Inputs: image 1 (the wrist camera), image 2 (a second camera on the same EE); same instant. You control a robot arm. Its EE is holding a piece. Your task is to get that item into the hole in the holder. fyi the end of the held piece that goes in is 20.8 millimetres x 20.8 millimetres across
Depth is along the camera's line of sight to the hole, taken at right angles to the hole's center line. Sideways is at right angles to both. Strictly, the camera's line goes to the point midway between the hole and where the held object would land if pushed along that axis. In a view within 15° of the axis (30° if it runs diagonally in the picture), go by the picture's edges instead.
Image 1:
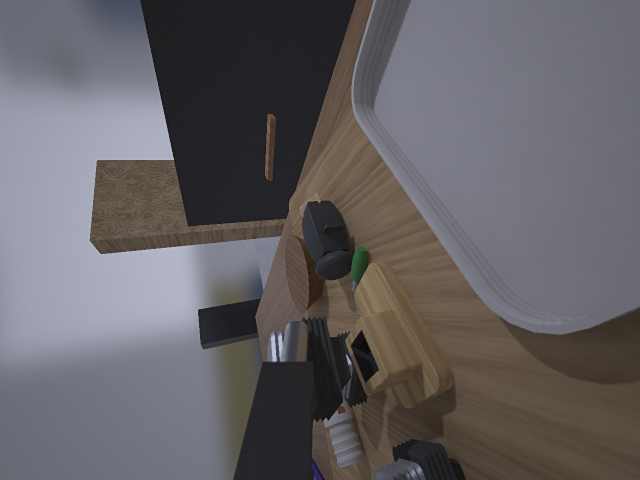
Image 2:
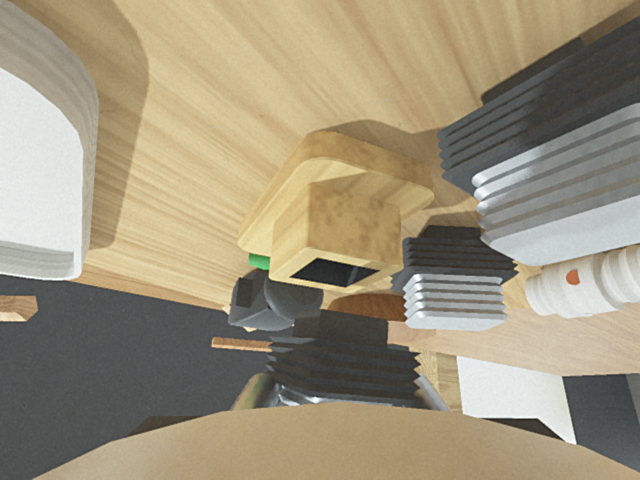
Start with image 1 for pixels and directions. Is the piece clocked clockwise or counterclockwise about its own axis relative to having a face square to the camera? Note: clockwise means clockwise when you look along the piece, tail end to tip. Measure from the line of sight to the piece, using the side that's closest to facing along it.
Counterclockwise
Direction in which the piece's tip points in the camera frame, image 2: [0.12, -0.95, 0.30]

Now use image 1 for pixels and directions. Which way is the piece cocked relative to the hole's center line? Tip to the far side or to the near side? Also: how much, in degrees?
Near side, 1 deg
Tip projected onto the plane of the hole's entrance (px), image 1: [362, 358]
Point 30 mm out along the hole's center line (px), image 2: [330, 378]

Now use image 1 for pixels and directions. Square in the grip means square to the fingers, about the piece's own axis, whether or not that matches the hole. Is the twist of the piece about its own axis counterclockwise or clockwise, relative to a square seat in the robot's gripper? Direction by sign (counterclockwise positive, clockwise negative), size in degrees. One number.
-25
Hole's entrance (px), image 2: [332, 274]
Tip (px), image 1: [341, 364]
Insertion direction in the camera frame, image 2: [0.03, -0.91, 0.42]
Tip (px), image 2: [339, 315]

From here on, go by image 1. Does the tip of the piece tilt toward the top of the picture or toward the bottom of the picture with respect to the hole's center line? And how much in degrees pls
Down, 9 deg
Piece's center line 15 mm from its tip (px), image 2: [334, 368]
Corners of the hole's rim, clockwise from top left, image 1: [361, 329], [379, 369], [365, 383], [350, 345]
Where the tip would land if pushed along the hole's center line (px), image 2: [340, 275]

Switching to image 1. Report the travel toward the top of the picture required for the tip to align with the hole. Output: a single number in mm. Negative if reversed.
1

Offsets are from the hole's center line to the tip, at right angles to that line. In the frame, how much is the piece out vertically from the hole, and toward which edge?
1 mm, toward the bottom edge
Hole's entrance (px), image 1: [363, 356]

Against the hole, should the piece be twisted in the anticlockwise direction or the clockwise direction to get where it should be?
clockwise
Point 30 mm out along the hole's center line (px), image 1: [310, 371]
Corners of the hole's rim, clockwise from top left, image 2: [288, 277], [317, 257], [381, 270], [345, 287]

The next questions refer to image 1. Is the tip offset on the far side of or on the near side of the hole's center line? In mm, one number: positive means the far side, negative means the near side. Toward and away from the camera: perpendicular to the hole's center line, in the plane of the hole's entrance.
2
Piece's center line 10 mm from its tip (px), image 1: [322, 366]

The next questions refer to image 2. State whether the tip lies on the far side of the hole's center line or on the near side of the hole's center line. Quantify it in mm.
Far side, 1 mm
